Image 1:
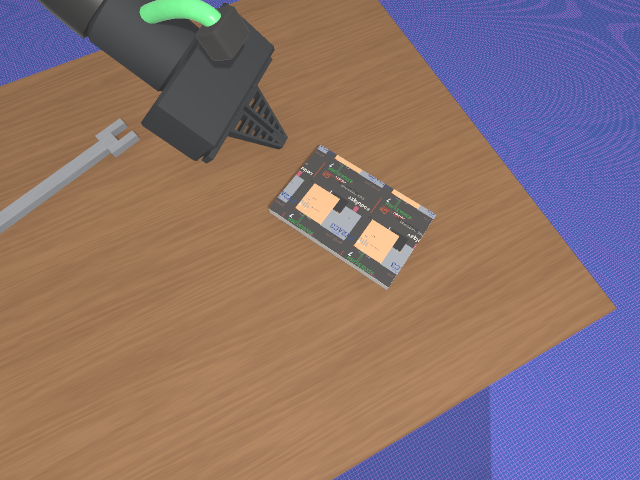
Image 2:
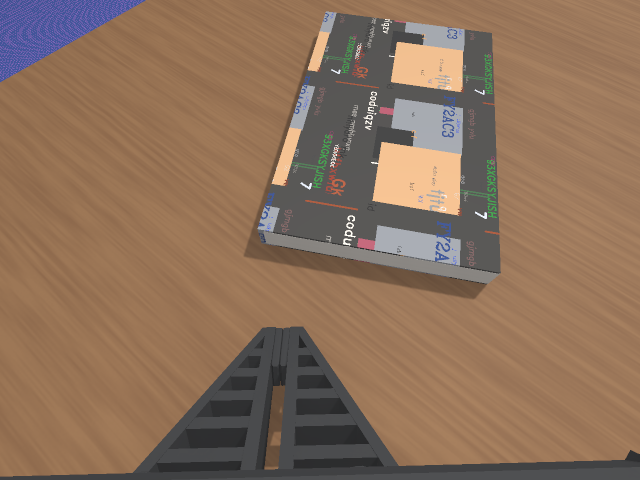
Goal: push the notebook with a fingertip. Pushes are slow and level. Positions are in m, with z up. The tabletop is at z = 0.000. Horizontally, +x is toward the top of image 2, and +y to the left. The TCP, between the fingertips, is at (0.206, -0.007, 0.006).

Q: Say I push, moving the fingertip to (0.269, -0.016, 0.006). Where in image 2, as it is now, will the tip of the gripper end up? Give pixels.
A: (312, 182)

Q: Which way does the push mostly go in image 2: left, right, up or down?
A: up

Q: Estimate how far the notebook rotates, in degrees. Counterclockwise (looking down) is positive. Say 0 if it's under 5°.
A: -8

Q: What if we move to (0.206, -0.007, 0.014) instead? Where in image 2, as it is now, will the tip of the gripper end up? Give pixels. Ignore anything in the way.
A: (281, 331)

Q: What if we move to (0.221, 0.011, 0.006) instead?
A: (236, 292)
